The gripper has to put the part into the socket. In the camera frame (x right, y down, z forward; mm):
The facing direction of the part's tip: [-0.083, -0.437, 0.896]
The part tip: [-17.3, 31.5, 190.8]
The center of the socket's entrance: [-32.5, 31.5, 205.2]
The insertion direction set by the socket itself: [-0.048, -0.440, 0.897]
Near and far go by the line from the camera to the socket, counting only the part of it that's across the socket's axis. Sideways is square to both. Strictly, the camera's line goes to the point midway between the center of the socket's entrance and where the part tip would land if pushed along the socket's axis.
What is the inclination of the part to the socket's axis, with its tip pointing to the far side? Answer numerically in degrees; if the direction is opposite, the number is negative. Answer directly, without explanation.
0
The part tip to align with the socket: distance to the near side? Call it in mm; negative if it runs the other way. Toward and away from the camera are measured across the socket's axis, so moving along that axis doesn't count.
-8
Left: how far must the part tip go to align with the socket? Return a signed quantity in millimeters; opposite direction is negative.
13
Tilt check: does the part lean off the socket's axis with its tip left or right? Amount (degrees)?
Left, 2°
